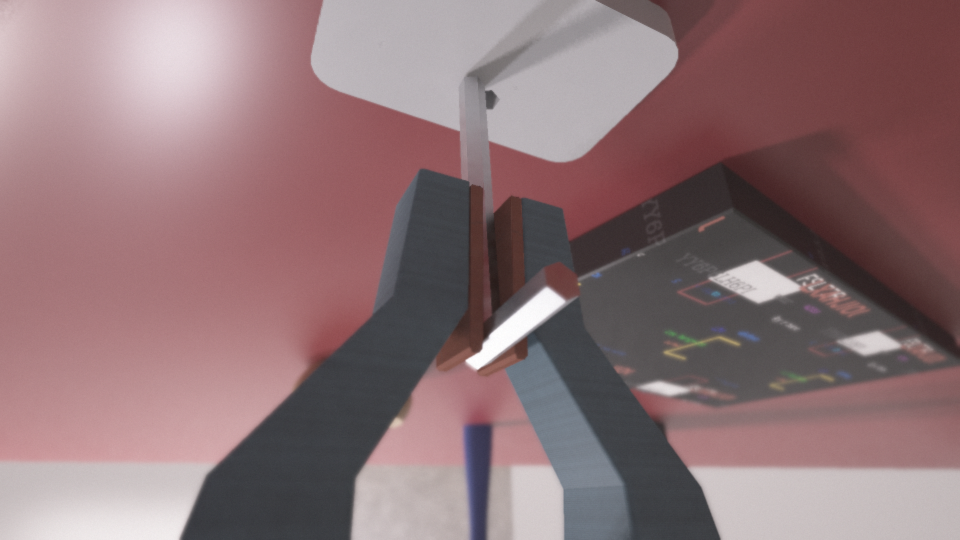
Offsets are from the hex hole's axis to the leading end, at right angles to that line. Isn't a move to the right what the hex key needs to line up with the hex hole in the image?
Yes

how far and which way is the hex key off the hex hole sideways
2 mm left

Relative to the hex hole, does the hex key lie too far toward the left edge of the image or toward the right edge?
It lies too far toward the left edge.

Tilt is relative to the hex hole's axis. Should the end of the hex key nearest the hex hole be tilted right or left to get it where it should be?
right

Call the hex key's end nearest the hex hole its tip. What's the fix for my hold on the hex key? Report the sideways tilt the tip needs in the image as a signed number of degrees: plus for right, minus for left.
2°

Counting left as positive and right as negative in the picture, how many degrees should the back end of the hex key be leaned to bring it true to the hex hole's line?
2°

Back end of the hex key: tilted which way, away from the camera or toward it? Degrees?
Toward the camera, 5°

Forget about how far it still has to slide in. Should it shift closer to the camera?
No

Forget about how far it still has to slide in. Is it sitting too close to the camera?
Yes
